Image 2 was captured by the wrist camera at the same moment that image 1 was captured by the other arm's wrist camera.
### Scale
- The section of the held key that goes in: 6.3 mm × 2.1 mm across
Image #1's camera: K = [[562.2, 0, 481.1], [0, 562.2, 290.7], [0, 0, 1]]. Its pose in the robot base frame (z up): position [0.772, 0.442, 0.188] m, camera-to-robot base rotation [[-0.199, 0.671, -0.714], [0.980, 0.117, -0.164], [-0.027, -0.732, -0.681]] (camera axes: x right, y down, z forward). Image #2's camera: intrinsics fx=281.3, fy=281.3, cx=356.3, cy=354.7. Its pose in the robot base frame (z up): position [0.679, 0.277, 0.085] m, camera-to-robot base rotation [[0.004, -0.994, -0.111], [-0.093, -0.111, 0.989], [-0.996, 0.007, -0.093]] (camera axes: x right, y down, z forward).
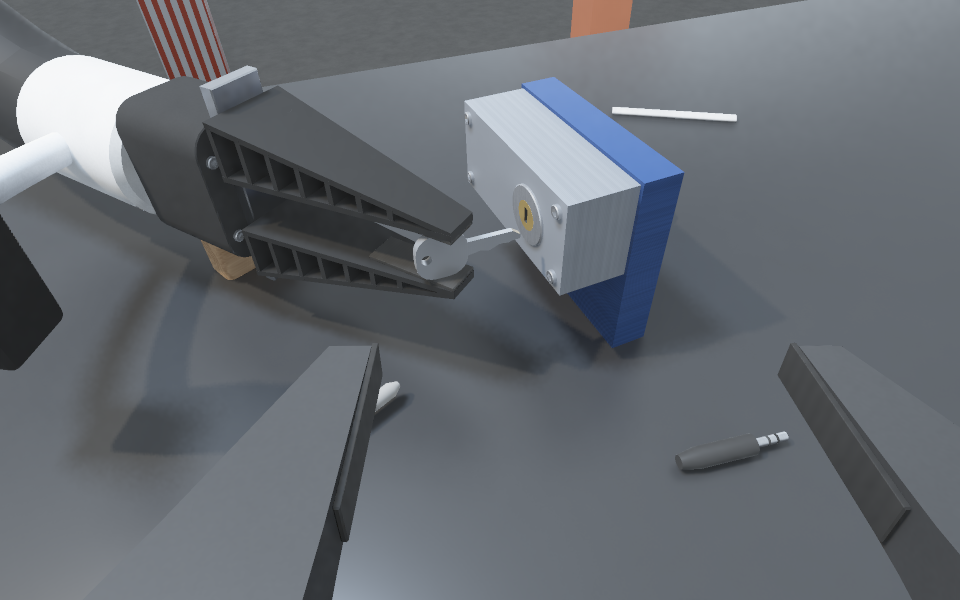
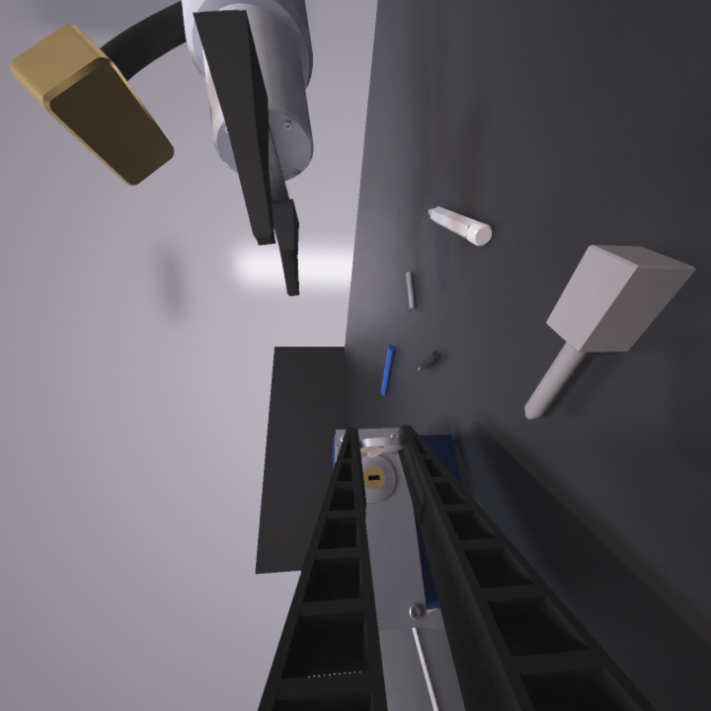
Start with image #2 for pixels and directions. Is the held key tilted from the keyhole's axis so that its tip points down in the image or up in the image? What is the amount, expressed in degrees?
2 degrees up

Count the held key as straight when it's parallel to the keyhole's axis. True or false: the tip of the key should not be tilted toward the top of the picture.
True

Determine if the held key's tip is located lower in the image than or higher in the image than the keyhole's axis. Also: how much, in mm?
10 mm higher

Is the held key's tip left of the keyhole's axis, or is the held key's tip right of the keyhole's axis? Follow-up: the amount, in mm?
1 mm left

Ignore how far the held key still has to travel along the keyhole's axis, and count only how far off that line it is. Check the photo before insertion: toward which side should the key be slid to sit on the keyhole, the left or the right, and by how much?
The right, 1 mm

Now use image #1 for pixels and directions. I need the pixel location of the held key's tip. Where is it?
(519, 234)

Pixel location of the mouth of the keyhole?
(525, 215)

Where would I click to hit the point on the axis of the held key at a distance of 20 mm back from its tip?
(468, 247)

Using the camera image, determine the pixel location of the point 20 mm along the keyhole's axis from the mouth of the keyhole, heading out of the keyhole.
(478, 229)

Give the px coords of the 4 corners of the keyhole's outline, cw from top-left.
(524, 206), (527, 210), (527, 224), (524, 220)

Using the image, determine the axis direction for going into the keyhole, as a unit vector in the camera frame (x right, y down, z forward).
[0.92, -0.29, 0.28]

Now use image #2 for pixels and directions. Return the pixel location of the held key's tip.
(373, 455)

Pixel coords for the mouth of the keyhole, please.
(374, 477)

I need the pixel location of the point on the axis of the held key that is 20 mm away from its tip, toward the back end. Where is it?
(377, 449)

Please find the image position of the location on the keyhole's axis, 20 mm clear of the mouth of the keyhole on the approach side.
(379, 473)

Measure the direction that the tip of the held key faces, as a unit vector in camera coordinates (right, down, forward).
[-0.06, 0.46, 0.89]

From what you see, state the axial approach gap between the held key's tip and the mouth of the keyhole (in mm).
8

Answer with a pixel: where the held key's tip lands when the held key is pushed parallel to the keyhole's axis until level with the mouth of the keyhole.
(371, 457)

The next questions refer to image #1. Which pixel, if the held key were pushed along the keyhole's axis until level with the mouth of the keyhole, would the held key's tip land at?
(538, 228)
